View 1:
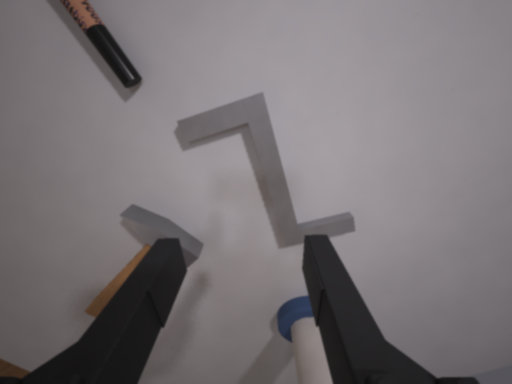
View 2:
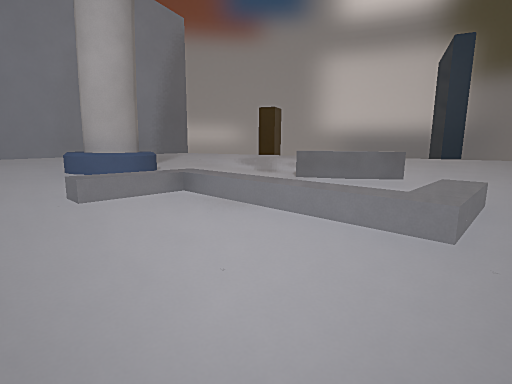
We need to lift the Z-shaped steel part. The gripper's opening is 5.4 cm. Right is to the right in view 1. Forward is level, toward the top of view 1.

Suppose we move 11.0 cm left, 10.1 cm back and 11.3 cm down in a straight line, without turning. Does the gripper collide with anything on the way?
Yes
